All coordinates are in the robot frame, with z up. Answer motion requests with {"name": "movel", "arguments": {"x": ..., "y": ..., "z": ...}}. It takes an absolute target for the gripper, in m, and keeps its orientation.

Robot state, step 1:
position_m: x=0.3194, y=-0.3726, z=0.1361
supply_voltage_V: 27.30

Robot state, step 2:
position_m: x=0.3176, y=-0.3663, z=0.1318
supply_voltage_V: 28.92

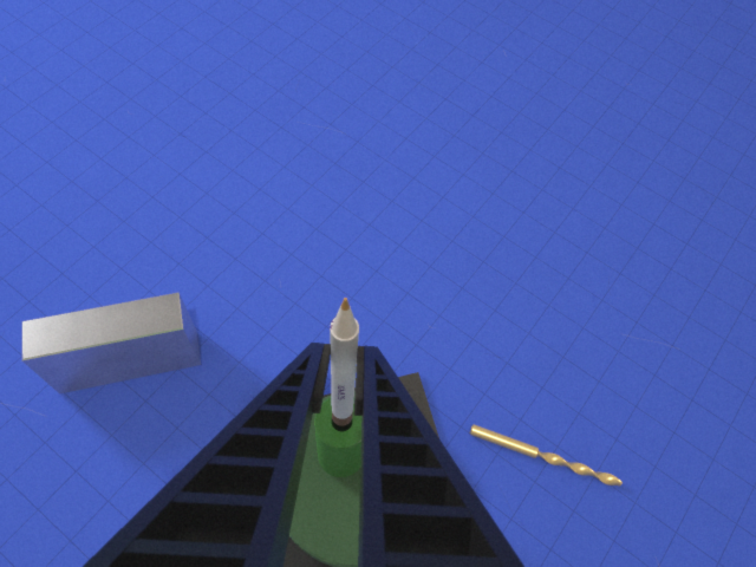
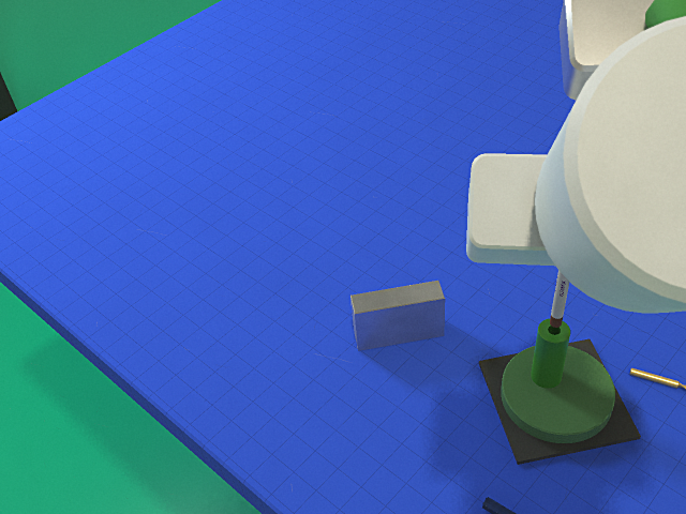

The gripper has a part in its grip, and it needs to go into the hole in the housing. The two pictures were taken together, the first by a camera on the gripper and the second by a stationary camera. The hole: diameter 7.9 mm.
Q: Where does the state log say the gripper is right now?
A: x=0.3176, y=-0.3663, z=0.1318
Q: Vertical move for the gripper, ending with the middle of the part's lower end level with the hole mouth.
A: {"name": "movel", "arguments": {"x": 0.3176, "y": -0.3663, "z": 0.1257}}
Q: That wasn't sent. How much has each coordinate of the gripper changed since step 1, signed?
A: x=-0.0018, y=0.0063, z=-0.0043
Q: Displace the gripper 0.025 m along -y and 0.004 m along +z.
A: {"name": "movel", "arguments": {"x": 0.3176, "y": -0.3913, "z": 0.1358}}
